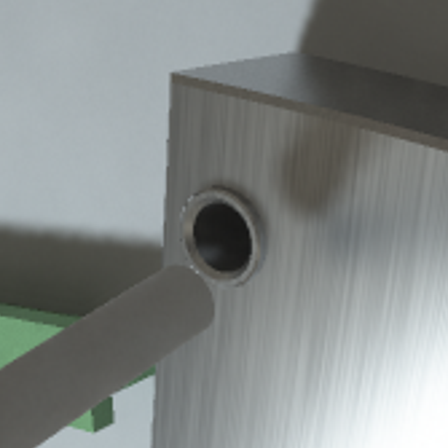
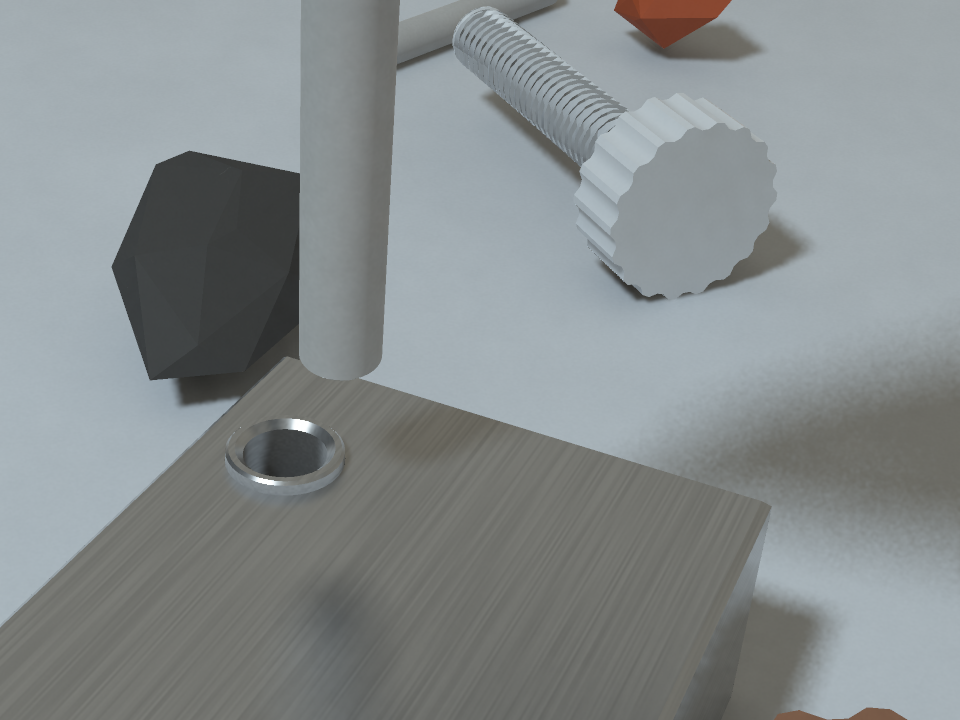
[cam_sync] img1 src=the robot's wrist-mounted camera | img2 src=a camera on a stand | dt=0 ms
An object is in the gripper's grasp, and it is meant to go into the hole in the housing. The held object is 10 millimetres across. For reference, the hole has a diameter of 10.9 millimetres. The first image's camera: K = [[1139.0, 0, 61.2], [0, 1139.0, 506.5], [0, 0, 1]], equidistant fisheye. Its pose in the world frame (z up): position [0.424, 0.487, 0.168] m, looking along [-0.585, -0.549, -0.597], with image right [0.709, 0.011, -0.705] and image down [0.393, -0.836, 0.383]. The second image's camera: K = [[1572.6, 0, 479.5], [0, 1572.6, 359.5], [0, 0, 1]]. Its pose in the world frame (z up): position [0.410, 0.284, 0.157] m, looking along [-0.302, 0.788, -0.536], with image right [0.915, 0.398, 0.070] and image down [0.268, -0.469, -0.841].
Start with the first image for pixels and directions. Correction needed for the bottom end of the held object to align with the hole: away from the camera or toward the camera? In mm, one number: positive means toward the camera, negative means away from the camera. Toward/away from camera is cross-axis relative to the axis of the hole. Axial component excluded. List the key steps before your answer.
The first image: tip at (187, 297), hole at (217, 239)
The second image: tip at (340, 357), hole at (285, 447)
Let g be the gap along the axis, d the offset away from the first image's camera, and s the offset downward in the first image
s ≈ 6.2 mm
In the first image it looks 6.6 mm out along the axis: 0.65 g + 0.76 d - 0.02 s = 6.6
In the second image it looks 6.6 mm across the axis (right is positive): -1.0 d + 0.05 s = 6.6
Solving: g = 17.7 mm, d = -6.3 mm
Answer: -6.3

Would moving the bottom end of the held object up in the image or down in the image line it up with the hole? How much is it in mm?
up, 6.2 mm

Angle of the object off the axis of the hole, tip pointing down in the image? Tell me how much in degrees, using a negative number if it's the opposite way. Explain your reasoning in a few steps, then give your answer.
Tip at (187, 297)
30 mm back along its center line: (37, 394)
If it were straight, that would be at (25, 364)
The difference has a component of 33.0 px down in the image
At about 8.45 px/mm, that's 33.0 / 8.45 = 3.9 mm
Its rear end leans asin(3.9 / 30) = 7° that way, so its tip points up in the image
Answer: -7
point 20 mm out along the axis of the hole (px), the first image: (128, 271)
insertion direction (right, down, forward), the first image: [0.70, -0.38, 0.60]
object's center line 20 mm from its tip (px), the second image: (344, 221)
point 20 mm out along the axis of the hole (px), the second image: (285, 314)
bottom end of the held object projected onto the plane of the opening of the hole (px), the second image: (337, 474)
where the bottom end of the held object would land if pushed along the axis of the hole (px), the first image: (262, 266)

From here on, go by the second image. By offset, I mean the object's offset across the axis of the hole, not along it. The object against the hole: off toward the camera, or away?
toward the camera

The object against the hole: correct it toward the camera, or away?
away
